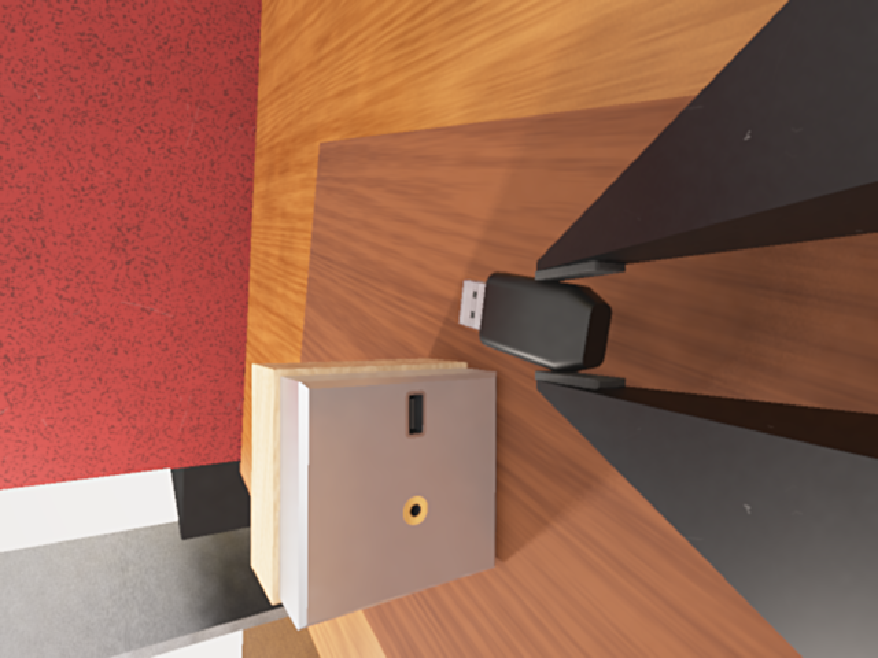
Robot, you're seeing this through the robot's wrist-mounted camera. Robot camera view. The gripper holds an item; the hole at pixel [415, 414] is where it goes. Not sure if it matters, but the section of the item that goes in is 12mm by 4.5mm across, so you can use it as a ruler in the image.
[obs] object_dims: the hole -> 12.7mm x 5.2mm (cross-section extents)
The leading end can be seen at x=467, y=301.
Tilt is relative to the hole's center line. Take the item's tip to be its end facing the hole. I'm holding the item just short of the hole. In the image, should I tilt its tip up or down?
Down

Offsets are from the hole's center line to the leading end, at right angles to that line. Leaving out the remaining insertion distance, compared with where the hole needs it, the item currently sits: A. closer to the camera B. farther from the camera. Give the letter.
A

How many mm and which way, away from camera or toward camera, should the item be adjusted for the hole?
4.7 mm away from the camera.

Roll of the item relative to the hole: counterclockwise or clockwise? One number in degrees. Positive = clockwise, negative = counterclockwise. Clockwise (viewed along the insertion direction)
-0.3

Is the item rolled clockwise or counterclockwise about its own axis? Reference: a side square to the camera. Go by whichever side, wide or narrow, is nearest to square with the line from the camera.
counterclockwise

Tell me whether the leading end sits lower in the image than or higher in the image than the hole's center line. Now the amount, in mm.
higher, 34.4 mm

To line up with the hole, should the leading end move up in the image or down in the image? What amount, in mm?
down, 34.4 mm

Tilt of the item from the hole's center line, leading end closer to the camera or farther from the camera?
closer

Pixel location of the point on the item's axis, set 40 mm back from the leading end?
x=582, y=332

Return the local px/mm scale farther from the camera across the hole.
2.7

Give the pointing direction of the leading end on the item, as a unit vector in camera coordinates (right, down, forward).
[-0.54, -0.20, 0.82]

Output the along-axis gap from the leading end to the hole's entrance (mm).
29.1 mm

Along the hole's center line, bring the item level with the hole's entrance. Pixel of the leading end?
x=415, y=305

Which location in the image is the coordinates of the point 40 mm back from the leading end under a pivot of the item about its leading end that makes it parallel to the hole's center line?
x=582, y=292

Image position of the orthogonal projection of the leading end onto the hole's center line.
x=468, y=429
